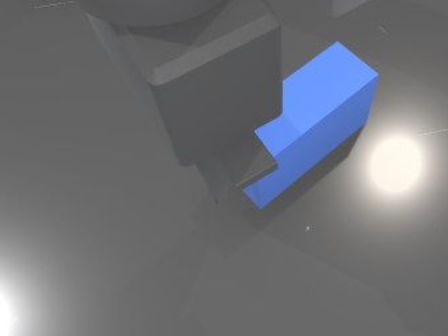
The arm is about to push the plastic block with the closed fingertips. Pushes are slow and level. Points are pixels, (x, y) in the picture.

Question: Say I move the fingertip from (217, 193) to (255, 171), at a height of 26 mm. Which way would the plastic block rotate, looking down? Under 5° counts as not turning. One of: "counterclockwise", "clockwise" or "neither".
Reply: neither
